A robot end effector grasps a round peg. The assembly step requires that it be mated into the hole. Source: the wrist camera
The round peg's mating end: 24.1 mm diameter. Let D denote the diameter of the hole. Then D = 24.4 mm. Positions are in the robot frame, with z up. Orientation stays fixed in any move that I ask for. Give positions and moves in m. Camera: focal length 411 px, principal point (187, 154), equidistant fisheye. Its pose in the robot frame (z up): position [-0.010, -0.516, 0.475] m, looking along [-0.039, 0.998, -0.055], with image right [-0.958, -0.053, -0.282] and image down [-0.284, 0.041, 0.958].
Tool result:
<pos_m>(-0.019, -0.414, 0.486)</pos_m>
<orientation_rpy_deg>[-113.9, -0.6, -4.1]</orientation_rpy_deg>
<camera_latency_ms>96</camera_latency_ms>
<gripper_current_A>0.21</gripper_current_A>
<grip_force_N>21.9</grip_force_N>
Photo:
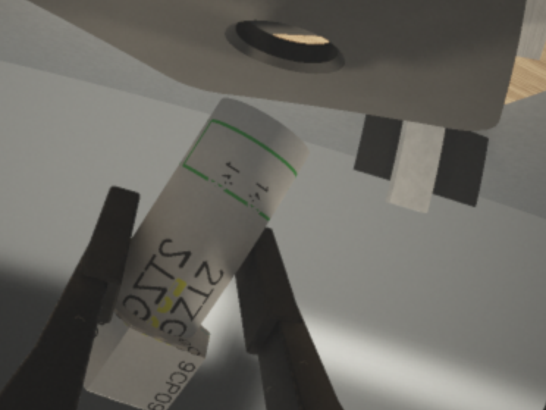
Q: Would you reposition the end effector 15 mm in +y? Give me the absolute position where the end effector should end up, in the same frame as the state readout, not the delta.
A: (-0.019, -0.399, 0.486)
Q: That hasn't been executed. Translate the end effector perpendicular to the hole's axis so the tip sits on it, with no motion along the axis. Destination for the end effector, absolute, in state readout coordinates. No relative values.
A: (-0.018, -0.419, 0.486)
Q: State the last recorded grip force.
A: 21.9 N
